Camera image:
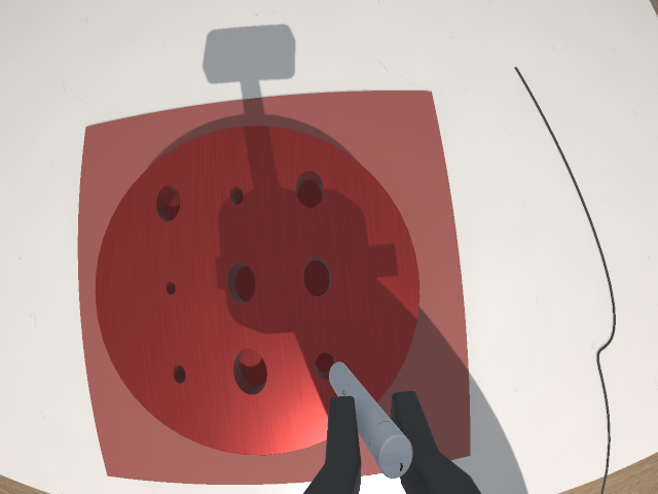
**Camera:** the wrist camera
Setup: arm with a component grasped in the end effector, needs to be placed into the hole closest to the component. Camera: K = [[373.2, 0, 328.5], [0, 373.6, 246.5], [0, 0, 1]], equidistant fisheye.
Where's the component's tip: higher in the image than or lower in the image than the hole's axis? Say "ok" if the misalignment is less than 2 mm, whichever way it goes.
ok
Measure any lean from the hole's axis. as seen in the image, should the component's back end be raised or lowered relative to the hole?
it should be raised.
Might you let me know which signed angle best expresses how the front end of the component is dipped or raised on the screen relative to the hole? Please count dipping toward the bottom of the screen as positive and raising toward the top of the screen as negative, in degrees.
-3°
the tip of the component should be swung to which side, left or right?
right
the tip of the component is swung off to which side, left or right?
left
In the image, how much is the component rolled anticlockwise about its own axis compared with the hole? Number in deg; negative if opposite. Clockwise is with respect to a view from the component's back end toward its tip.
-2
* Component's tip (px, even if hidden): (338, 375)
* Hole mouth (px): (325, 366)
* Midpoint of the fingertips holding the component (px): (372, 412)
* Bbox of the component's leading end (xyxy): [329, 362, 347, 388]
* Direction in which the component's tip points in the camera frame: [-0.16, 0.06, 0.99]
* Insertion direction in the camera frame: [-0.05, 0.12, 0.99]
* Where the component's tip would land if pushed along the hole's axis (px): (335, 364)
